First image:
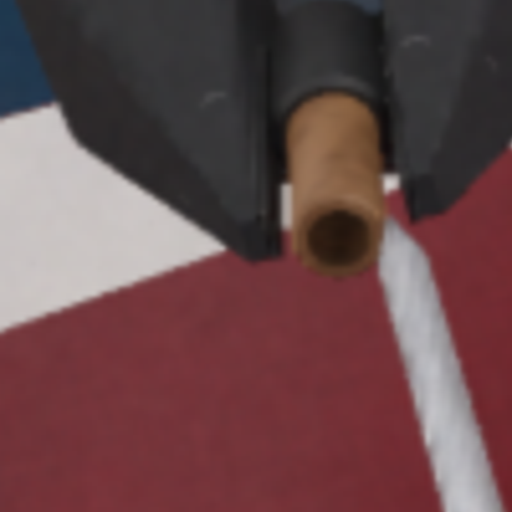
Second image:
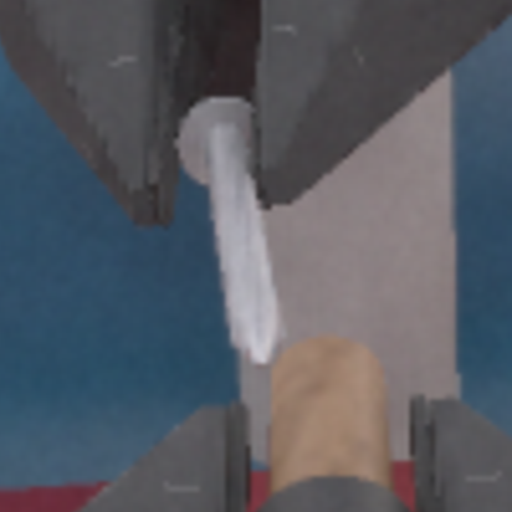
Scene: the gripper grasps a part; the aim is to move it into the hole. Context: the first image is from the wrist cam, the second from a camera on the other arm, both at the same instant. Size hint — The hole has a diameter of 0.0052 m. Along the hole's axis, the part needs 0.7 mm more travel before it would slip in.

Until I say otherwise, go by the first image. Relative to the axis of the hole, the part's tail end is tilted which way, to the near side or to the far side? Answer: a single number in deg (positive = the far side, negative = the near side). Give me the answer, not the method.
7.3

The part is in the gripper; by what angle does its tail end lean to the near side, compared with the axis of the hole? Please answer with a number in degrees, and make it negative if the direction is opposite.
-7.3

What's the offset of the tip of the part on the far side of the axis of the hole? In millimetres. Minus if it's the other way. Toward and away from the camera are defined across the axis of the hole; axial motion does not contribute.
-1.7

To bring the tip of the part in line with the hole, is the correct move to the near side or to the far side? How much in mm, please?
1.7 mm to the far side

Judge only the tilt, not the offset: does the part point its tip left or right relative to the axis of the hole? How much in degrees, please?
6.4° left
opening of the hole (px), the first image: [339, 239]
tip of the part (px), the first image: [390, 220]
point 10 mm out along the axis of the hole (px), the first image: [344, 306]
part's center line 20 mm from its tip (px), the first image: [437, 386]
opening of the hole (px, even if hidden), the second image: [327, 380]
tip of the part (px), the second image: [263, 366]
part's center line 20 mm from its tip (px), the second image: [244, 257]
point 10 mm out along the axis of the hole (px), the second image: [324, 303]
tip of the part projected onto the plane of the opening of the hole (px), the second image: [263, 372]
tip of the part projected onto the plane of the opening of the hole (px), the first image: [389, 216]

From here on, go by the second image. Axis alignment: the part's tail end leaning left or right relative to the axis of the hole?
left

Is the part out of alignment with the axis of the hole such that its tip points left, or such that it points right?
right
